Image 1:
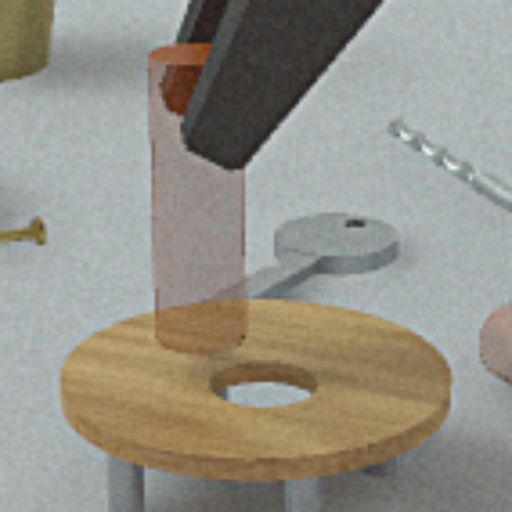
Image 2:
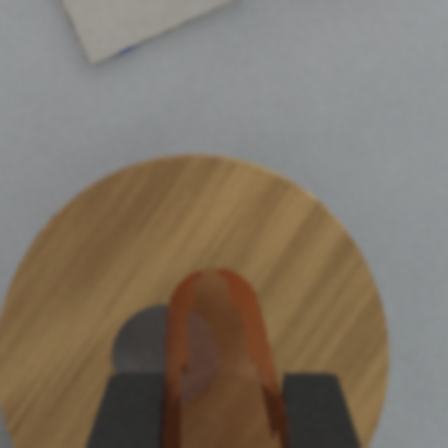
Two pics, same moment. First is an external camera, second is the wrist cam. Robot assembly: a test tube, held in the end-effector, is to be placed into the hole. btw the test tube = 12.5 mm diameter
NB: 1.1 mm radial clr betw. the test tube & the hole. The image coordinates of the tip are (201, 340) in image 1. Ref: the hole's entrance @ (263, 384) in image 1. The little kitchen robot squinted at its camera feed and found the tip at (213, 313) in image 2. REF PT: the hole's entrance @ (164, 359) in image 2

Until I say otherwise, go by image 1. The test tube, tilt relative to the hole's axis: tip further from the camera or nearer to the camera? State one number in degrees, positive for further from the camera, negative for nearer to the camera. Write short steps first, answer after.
Tip at (201, 340)
30 mm back along its center line: (197, 127)
If it were straight, that would be at (198, 129)
The difference has a component of 2.9 px further from the camera
At about 2.35 px/mm, that's 2.9 / 2.35 = 1.2 mm
Its back end leans asin(1.2 / 30) = 2° that way, so its tip points nearer to the camera
Answer: -2

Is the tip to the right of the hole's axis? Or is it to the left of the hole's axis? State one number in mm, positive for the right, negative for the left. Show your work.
Tip at (201, 340), hole at (263, 384)
Gap along the axis ≈ 4.2 mm
Pushed straight in, it lands at (201, 368)
Its miss has a component of 62.1 px to the left
Scale that way ≈ 7.38 px/mm
Offset = 62.1 / 7.38 = 8.4 mm
Answer: -8.4

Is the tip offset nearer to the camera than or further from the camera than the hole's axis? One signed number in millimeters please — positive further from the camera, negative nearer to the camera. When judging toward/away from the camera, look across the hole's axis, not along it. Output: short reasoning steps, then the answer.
Image 1: tip at (201, 340), hole at (263, 384)
Image 2: tip at (213, 313), hole at (164, 359)
Let g be the gap along the axis, d the offset away from image 1's camera, and s the offset to the right in image 1
s ≈ -8.4 mm
In image 1 it looks 6.0 mm out along the axis: 0.91 g + 0.41 d + 0.01 s = 6.0
In image 2 it looks 5.5 mm across the axis (right is positive): 1.0 d - 0.03 s = 5.5
Solving: g = 4.3 mm, d = 5.2 mm
Answer: 5.2

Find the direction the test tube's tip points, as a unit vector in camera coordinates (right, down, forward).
[0.02, 0.94, 0.33]

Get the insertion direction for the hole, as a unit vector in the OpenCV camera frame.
[0.01, 0.93, 0.37]

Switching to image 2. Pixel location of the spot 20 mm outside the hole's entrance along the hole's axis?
(155, 418)

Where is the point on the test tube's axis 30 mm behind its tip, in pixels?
(222, 399)

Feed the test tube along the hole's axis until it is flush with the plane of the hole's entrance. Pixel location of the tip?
(213, 303)
